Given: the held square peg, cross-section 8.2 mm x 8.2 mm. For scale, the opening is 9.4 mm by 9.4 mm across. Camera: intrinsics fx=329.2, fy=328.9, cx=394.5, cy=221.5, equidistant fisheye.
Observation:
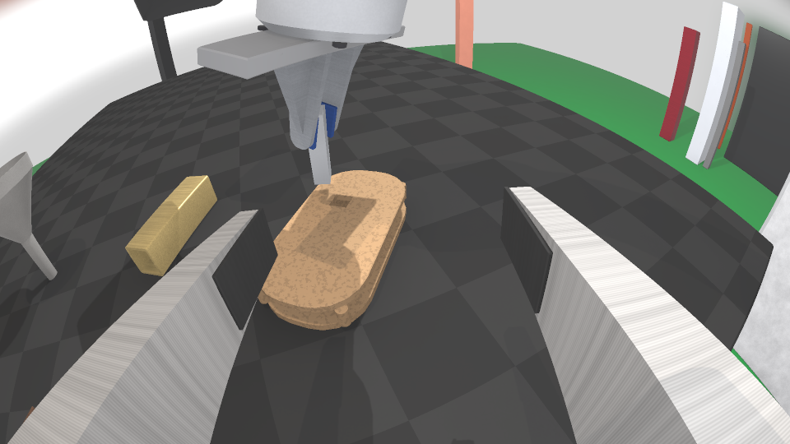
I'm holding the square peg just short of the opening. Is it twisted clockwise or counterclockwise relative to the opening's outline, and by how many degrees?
Counterclockwise, 20 degrees.
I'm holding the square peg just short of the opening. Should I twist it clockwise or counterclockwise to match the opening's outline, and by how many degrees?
Clockwise, 20 degrees.
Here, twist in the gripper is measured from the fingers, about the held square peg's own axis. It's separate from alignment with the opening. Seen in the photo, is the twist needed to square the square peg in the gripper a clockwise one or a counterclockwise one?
It's a clockwise twist.
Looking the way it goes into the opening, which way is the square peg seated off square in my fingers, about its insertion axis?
Counterclockwise
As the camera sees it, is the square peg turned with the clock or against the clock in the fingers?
against
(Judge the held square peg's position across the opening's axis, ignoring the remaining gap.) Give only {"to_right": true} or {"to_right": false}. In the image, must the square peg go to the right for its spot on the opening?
{"to_right": true}
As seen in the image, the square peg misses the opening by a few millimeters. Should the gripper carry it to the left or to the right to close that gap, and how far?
To the right, 6.8 mm
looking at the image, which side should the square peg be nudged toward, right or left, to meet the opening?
right
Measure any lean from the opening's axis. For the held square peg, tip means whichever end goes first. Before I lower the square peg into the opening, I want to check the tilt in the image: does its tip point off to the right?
No
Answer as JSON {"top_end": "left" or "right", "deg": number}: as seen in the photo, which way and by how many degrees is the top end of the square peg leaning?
{"top_end": "right", "deg": 3}
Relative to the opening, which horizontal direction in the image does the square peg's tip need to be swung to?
Right
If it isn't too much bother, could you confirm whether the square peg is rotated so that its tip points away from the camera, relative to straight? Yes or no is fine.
Yes
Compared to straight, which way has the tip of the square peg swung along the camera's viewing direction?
Away from the camera
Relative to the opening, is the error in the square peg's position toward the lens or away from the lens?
Away from the lens
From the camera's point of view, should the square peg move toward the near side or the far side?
Toward the near side.
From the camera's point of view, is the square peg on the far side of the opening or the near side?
The far side
